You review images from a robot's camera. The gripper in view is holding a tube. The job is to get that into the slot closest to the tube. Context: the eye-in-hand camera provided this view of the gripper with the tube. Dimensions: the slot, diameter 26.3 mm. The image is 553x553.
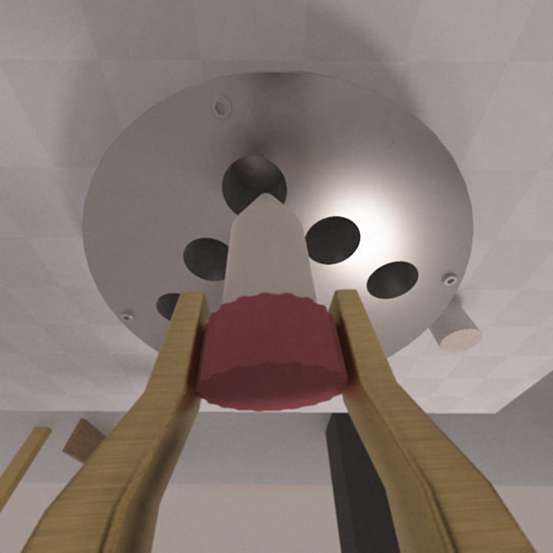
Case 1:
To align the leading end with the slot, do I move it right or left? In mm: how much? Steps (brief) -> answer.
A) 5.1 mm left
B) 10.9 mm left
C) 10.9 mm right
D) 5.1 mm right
Leading end at (266, 200), slot at (254, 191)
Gap along the axis ≈ 0.7 mm
Pushed straight in, it lands at (266, 199)
Its miss has a component of 12.7 px right
Scale that way ≈ 2.47 px/mm
Offset = 12.7 / 2.47 = 5.1 mm
Answer: A
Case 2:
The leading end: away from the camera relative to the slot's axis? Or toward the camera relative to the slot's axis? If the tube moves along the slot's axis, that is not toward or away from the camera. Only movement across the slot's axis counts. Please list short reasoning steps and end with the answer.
Leading end at (266, 200), slot at (254, 191)
Gap along the axis ≈ 0.7 mm
Pushed straight in, it lands at (266, 199)
Its miss has a component of 6.2 px away from the camera
Scale that way ≈ 2.39 px/mm
Offset = 6.2 / 2.39 = 2.6 mm
Answer: away
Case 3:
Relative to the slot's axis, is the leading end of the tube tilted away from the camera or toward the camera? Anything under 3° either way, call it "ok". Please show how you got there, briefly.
If it were straight, the tube would be seen about 22° from end-on
It's seen about 31° from end-on
Its tail end leans 31 - 22 = 9° away from the camera, so its leading end points toward the camera
Answer: toward
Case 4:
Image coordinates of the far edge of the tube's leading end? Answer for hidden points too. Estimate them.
(264, 206)
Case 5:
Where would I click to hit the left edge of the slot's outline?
(221, 185)
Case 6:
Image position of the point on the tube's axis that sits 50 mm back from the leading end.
(269, 298)
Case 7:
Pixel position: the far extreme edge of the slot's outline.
(250, 220)
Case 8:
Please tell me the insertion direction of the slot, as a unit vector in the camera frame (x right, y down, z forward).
[0.00, -0.63, 0.77]
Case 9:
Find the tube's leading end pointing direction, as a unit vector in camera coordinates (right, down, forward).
[-0.05, -0.75, 0.66]
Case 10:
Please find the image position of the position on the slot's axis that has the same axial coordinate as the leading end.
(254, 191)
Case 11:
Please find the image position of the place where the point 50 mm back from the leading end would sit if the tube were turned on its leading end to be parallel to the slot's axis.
(259, 277)
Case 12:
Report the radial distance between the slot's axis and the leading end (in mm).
5.7 mm
